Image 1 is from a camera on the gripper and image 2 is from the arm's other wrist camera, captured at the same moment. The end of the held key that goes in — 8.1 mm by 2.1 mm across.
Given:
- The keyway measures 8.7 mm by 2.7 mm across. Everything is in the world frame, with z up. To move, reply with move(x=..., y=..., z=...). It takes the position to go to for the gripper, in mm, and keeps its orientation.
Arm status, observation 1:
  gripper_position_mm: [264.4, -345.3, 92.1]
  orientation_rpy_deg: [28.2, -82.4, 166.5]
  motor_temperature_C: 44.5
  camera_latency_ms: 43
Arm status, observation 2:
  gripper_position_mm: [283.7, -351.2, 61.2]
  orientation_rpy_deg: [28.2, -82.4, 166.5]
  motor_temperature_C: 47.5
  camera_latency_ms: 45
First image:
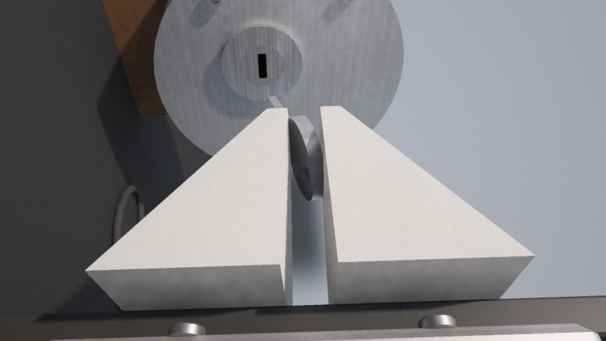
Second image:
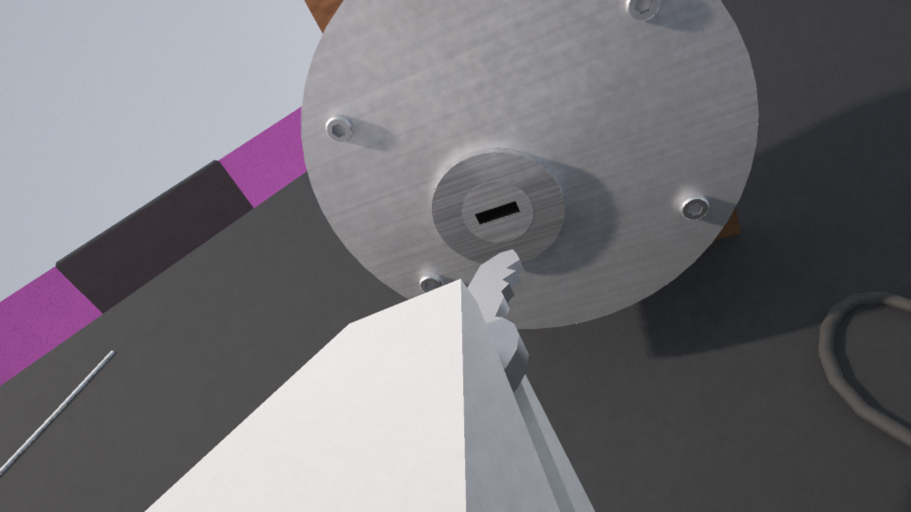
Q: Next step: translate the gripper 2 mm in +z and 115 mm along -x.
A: move(x=168.7, y=-351.2, z=63.2)
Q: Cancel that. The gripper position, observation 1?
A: [264.4, -345.3, 92.1]
